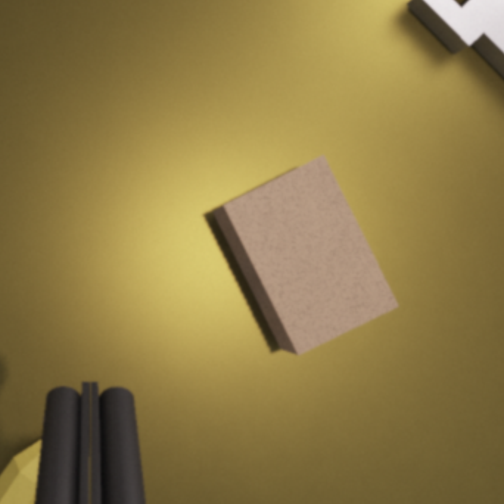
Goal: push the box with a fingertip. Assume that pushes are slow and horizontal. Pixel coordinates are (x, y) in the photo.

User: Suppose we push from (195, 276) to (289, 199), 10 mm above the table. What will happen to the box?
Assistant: It slides, and turns clockwise by about 45° (seen from above).
